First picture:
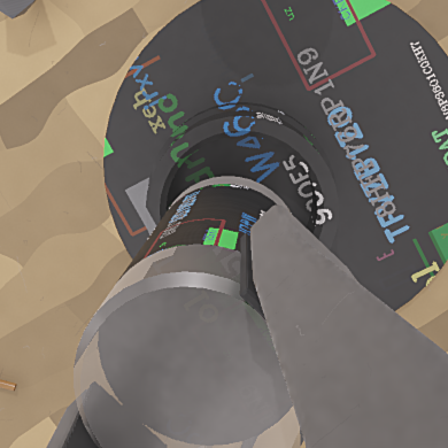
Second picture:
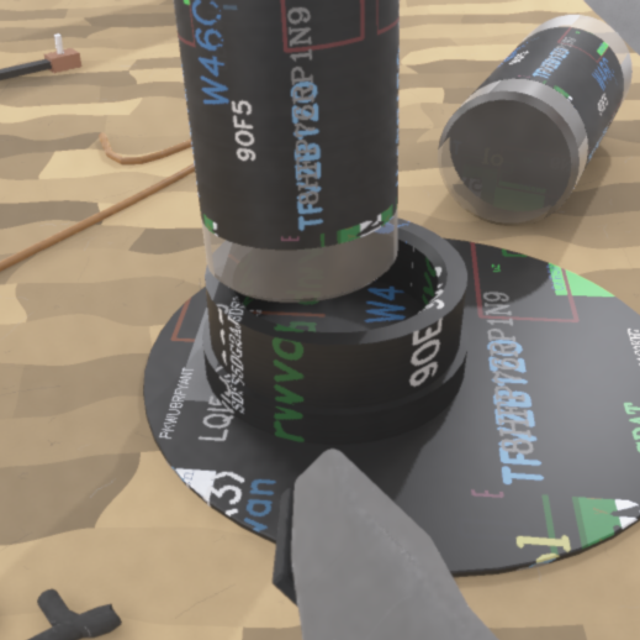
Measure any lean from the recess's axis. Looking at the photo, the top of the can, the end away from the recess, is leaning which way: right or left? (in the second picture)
left

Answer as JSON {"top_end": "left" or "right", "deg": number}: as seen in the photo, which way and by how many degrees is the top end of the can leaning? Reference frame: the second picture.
{"top_end": "left", "deg": 2}

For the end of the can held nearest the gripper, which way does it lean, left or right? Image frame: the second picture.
left

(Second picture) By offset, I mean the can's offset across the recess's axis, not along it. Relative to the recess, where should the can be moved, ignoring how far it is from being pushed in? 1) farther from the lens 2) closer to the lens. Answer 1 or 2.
1

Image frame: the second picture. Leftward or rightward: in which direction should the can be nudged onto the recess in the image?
Rightward

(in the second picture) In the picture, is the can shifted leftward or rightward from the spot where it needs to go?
It's shifted leftward.

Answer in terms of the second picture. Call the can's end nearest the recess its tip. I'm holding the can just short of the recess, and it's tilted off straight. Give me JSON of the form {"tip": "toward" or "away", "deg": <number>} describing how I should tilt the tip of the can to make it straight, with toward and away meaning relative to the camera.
{"tip": "away", "deg": 2}

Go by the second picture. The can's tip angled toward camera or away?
toward
